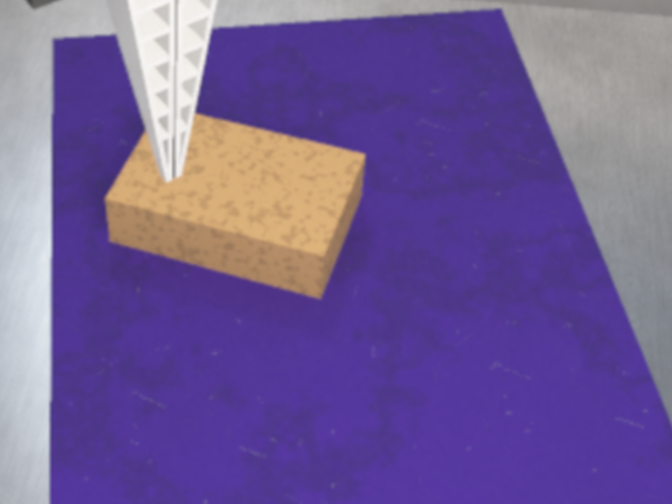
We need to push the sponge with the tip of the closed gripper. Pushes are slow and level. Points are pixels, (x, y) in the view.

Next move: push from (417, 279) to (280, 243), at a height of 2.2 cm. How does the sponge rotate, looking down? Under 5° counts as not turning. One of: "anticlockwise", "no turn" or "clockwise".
clockwise
